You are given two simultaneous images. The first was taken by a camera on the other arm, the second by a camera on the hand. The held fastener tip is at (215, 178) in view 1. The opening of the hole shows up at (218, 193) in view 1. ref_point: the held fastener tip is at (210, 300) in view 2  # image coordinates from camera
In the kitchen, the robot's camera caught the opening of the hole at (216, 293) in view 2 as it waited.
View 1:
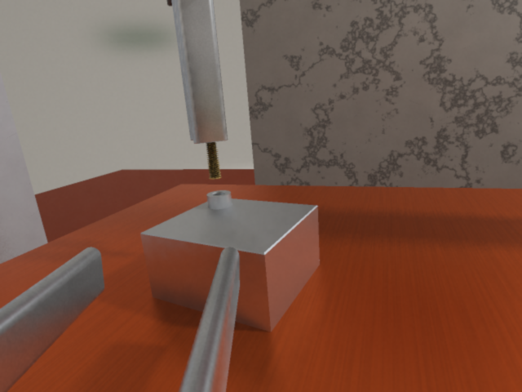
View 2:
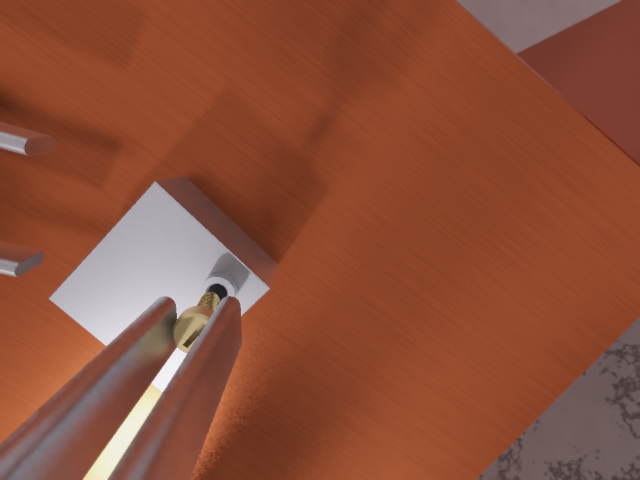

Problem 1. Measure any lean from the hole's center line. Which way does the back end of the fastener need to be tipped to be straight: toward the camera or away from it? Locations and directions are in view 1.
The back end needs to be tipped toward the camera.
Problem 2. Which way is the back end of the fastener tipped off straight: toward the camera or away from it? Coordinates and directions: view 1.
The back end is tipped away from the camera.
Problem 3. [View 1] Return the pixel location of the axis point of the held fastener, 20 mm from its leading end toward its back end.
(211, 146)
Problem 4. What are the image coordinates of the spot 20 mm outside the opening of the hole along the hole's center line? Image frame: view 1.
(215, 163)
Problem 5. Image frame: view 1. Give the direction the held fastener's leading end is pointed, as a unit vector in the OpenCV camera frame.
[0.10, 0.98, 0.18]
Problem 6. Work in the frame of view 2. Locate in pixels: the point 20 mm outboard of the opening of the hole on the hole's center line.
(204, 312)
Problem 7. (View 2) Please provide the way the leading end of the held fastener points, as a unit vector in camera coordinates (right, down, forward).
[-0.09, -0.21, 0.97]
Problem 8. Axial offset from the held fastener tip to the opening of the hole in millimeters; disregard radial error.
10.3 mm
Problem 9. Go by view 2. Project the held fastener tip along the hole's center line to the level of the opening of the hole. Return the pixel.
(216, 291)
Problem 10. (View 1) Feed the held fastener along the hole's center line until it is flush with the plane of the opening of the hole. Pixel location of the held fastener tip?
(217, 193)
